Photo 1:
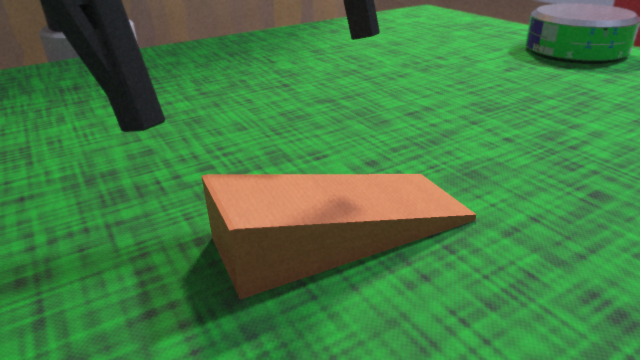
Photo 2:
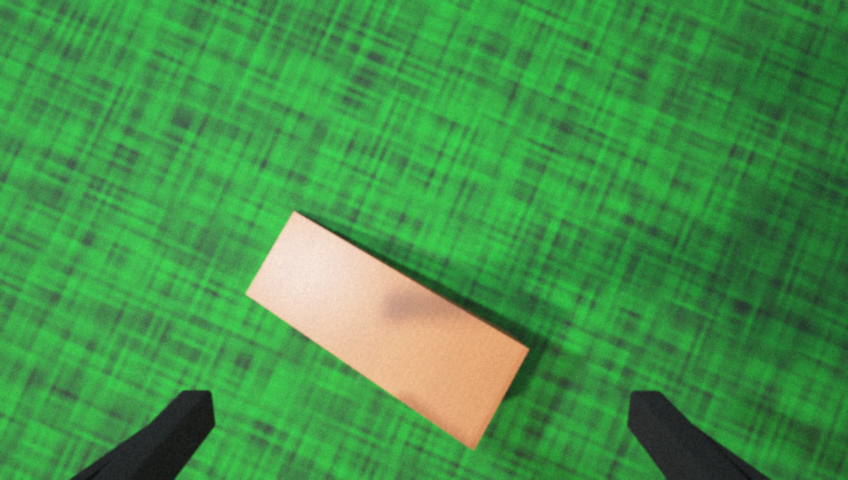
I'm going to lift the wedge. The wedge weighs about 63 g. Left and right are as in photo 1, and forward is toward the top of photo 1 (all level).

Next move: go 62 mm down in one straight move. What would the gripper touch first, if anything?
Nothing
